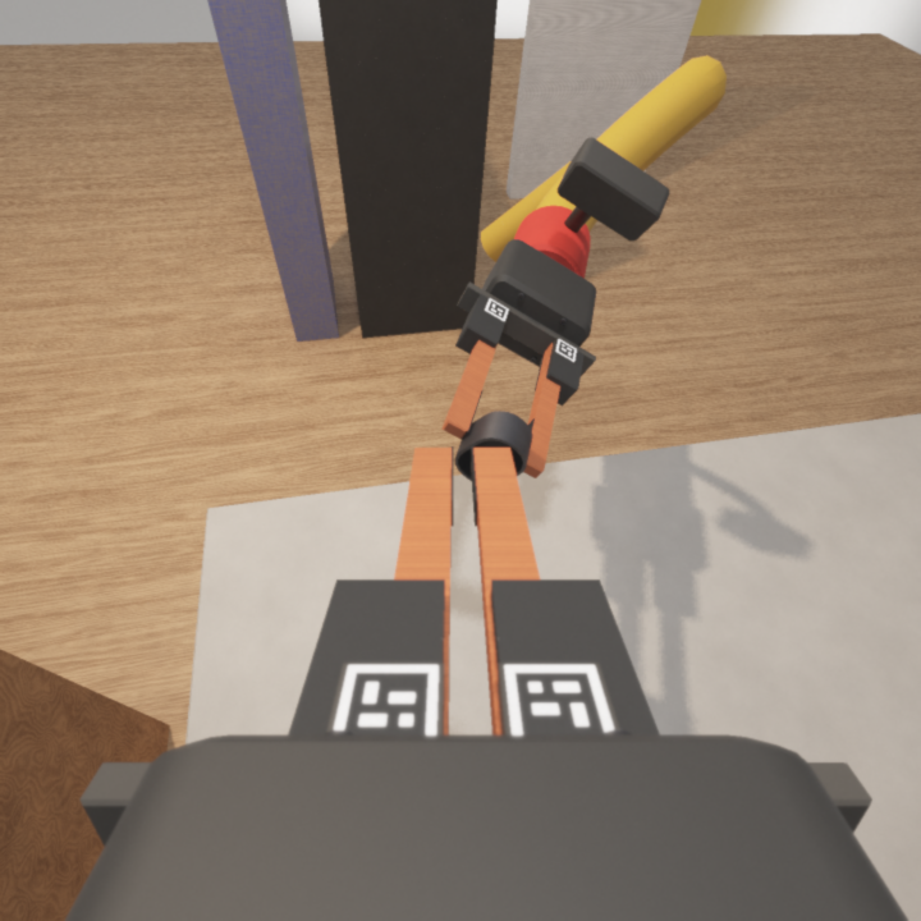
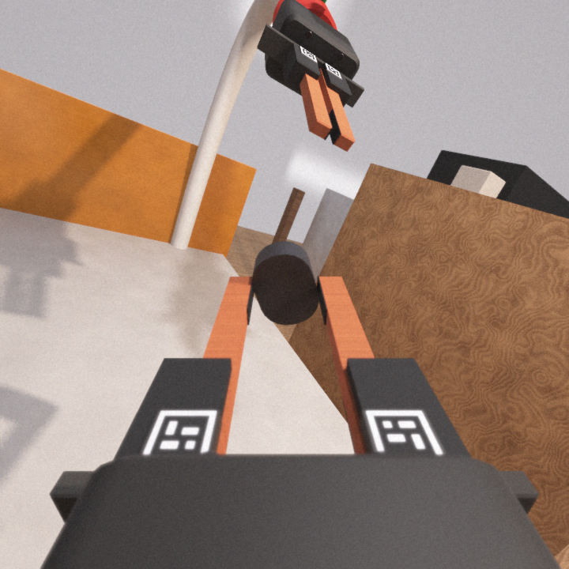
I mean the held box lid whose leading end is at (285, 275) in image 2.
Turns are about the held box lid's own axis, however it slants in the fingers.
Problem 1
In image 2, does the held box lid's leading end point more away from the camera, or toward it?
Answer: away
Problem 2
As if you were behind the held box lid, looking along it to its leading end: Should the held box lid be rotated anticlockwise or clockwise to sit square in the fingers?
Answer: clockwise
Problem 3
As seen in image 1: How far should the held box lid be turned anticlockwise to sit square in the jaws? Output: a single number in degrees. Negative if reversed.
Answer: 17.0
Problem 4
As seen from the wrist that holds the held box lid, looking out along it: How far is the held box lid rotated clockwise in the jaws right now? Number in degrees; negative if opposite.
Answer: -17.0
